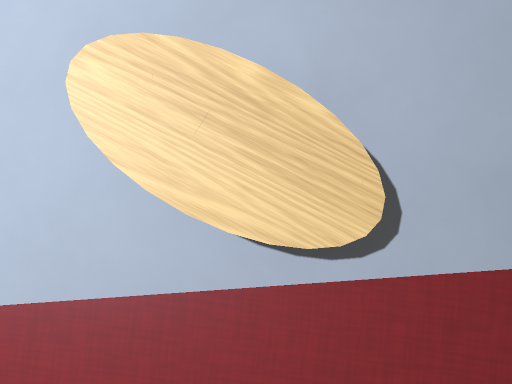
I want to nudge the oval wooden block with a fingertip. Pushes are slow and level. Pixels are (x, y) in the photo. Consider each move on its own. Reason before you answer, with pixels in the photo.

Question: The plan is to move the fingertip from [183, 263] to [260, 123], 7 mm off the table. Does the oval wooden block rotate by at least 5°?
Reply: Center of mass: [226, 143]
Looking along the push, its line passes 11 mm right of the center of mass.
Pushing on the right turns it counterclockwise.
Answer: Yes

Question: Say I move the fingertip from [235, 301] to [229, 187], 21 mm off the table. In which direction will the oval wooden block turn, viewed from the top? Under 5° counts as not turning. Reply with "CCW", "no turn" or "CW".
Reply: Center of mass: [226, 143]
Looking along the push, its line passes 1 mm right of the center of mass.
That leaves almost no lever to turn it.
Answer: no turn
